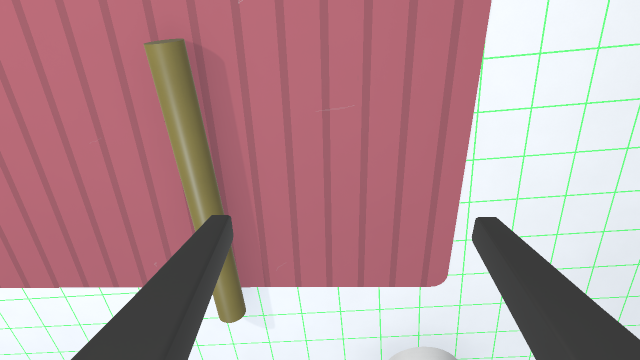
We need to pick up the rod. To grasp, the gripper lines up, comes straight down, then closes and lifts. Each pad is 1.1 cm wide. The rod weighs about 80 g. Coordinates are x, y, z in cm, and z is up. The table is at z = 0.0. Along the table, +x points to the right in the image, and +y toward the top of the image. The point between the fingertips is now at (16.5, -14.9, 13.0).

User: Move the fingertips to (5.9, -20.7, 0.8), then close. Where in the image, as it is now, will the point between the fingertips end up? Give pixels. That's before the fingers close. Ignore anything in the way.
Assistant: (193, 197)

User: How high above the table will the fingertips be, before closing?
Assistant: 0.8 cm

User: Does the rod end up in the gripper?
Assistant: Yes
